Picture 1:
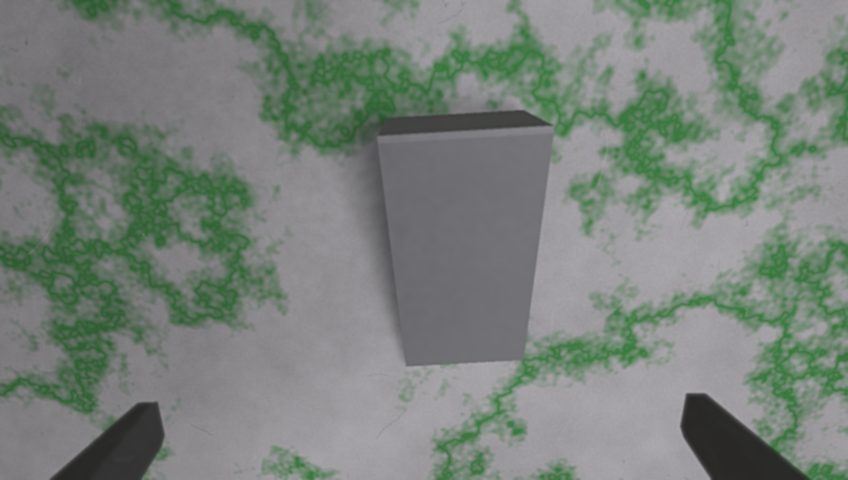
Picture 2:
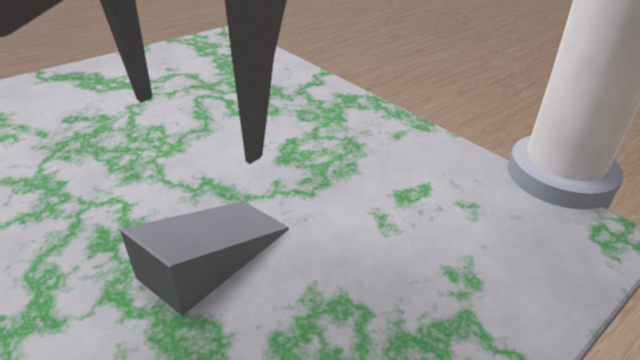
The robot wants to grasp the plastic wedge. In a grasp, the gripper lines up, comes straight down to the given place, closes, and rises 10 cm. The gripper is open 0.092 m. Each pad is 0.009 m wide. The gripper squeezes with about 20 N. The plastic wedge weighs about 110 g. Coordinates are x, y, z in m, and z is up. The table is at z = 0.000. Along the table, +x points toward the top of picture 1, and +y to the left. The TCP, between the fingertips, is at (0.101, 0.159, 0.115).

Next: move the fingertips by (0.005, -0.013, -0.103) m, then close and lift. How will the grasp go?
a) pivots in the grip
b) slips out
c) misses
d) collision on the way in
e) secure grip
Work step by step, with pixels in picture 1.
Open fingertips: (328, 220) and (585, 216)
Their height above the table: 0.012 m
Way in: clear.
The fingers overlap it by 0.021 m from their tips.
Width at the pads: 0.048 m
Once gripped, the pads press on it head-on.
Weight: about 110 g
Center of mass: (461, 222), 0.001 m horizontally from the middle of where it's gripped
The pads can hold that.
Answer: e

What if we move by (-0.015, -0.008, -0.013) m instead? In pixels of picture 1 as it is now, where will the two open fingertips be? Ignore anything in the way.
(239, 439) and (677, 431)

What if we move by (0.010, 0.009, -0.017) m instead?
(146, 323) and (604, 316)
